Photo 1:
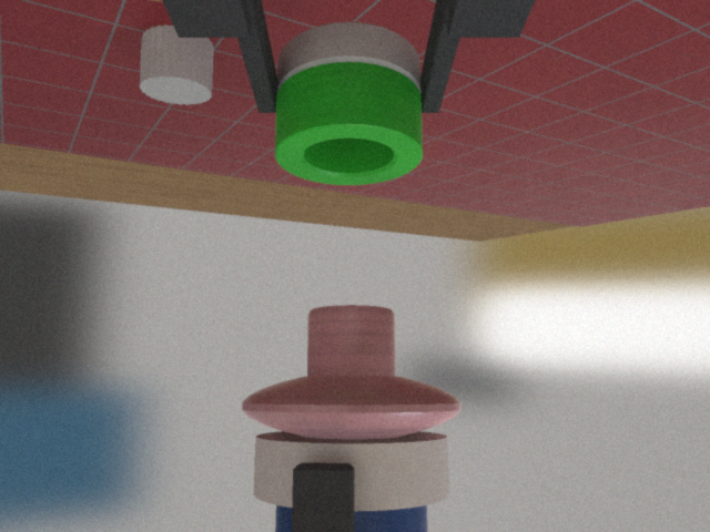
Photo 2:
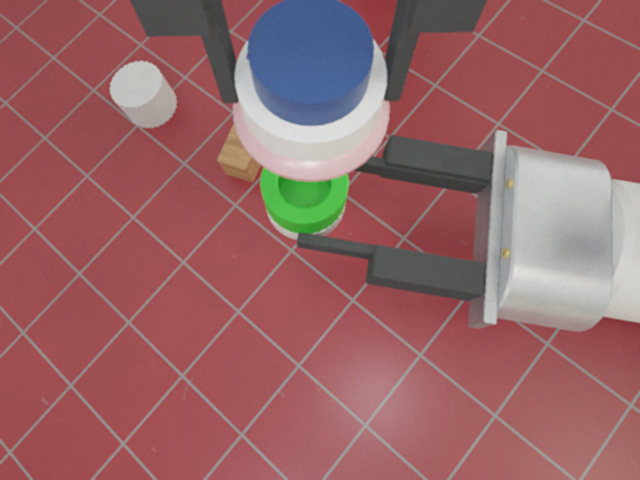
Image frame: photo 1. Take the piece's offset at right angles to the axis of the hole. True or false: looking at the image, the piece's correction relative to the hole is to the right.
False
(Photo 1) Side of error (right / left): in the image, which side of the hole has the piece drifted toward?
Right
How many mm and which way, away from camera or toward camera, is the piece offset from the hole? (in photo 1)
3.6 mm toward the camera.
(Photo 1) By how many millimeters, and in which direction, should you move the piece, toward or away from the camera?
3.6 mm away from the camera
